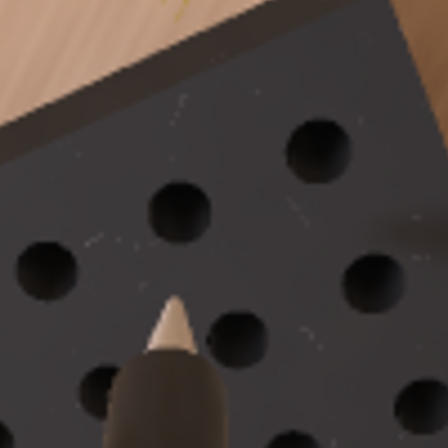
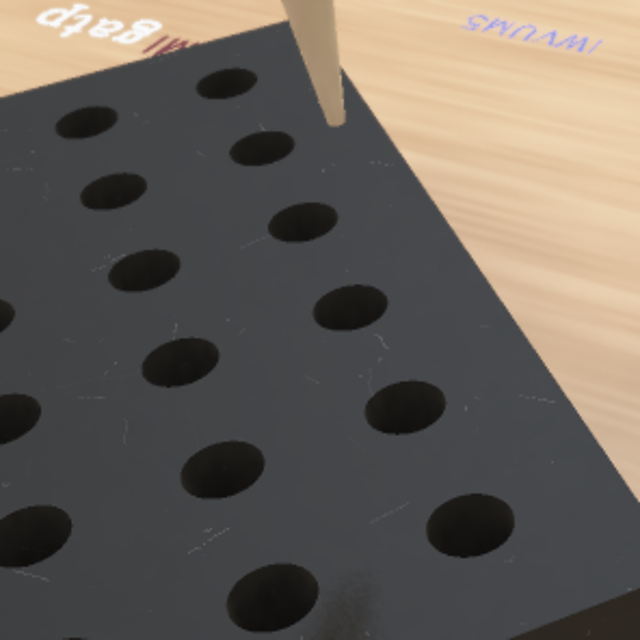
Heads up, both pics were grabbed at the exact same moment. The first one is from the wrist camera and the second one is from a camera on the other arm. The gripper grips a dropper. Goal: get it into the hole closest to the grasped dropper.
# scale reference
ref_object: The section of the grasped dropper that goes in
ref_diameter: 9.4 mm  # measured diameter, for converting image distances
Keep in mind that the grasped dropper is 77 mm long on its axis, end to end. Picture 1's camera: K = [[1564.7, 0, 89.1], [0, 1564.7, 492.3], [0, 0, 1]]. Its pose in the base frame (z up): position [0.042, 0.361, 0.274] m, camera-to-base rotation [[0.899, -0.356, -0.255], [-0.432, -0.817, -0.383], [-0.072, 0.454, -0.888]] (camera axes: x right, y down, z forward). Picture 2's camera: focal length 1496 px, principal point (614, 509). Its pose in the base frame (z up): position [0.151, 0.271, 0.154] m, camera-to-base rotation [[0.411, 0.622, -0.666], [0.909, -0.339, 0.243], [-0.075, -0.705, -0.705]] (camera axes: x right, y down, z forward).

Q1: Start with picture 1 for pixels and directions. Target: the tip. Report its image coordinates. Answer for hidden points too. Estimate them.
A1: (174, 303)

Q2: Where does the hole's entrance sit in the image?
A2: (179, 213)

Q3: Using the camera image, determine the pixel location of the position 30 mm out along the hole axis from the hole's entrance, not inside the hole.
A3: (175, 276)

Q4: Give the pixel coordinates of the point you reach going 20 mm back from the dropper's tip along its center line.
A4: (171, 359)

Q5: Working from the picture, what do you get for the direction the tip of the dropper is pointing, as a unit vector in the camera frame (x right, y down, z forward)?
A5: [0.07, -0.45, 0.89]

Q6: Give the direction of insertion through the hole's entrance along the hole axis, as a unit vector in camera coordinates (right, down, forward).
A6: [0.07, -0.45, 0.89]

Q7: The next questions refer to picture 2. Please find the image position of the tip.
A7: (336, 121)

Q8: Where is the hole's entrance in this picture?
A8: (405, 407)

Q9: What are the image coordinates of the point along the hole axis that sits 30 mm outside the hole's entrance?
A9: (358, 203)

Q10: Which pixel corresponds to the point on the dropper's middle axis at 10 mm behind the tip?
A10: (315, 33)

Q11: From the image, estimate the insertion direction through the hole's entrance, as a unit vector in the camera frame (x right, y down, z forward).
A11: [0.07, 0.71, 0.70]

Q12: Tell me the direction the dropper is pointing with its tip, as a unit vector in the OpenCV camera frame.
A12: [0.07, 0.71, 0.70]

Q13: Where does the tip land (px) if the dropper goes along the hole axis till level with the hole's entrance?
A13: (403, 408)

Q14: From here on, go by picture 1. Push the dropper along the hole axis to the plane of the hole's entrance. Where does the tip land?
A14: (180, 214)
